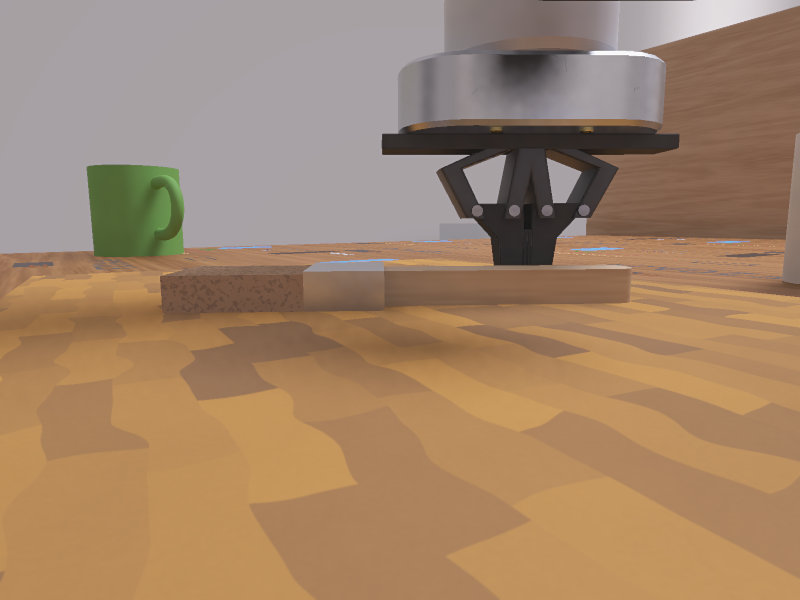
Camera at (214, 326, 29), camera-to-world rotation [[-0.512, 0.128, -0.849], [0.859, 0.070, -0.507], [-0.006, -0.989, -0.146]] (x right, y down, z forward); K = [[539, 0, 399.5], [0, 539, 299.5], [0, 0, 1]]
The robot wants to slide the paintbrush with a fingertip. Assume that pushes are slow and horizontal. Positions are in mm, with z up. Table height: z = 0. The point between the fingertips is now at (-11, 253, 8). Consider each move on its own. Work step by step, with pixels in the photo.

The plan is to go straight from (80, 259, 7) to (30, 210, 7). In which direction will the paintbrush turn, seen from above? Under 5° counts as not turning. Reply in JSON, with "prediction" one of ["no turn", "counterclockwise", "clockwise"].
Center of mass: (376, 285)
Path: (439, 299) to (387, 275)
Looking along the push, its line passes 9 mm right of the center of mass.
Pushing on the right turns it counterclockwise.
Answer: {"prediction": "counterclockwise"}

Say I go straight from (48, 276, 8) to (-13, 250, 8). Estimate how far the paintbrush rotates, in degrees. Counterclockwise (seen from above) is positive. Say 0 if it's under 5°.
Center of mass: (376, 285)
Path: (535, 285) to (517, 267)
Looking along the push, its line passes 54 mm right of the center of mass.
Pushing on the right turns it counterclockwise.
Answer: 34

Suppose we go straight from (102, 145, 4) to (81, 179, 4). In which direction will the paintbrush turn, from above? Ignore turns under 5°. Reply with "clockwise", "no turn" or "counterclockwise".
Center of mass: (376, 285)
Path: (123, 292) to (236, 291)
Looking along the push, its line passes 1 mm right of the center of mass.
That leaves almost no lever to turn it.
Answer: no turn

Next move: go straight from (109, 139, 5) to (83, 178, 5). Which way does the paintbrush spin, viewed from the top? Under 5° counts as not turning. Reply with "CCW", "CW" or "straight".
Center of mass: (376, 285)
Path: (94, 290) to (230, 289)
Looking along the push, its line passes 1 mm right of the center of mass.
That leaves almost no lever to turn it.
Answer: straight
